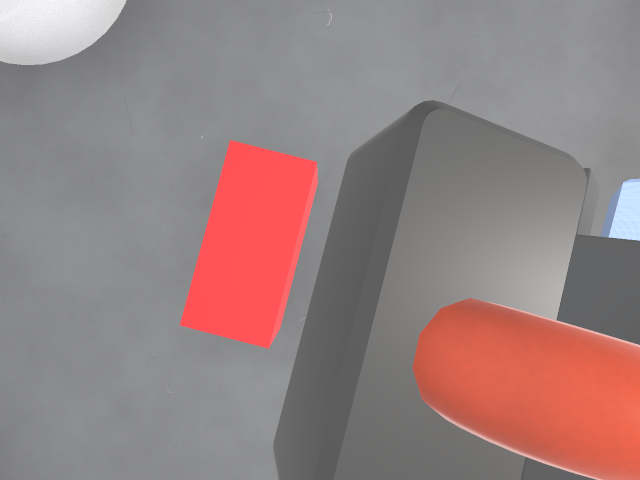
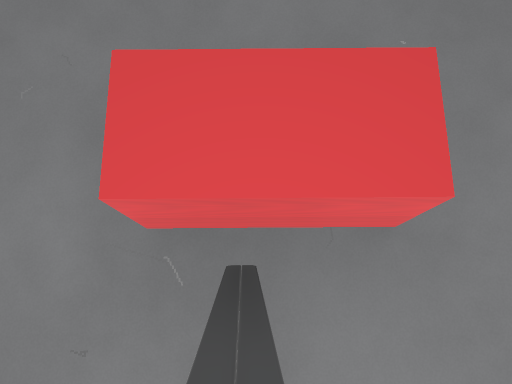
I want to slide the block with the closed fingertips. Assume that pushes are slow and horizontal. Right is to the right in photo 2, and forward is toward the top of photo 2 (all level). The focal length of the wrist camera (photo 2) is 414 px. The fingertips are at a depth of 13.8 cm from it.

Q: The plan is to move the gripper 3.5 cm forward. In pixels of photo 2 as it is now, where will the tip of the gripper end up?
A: [242, 175]

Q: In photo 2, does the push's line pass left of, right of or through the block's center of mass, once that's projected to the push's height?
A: Left of it

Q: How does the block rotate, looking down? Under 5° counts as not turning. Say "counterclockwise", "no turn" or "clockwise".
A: clockwise
